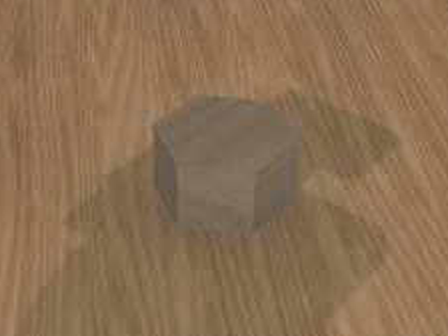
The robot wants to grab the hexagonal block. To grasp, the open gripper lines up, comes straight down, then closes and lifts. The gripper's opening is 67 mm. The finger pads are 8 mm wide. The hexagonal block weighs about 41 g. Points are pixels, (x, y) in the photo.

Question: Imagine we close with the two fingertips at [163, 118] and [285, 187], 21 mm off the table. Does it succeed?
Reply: Yes
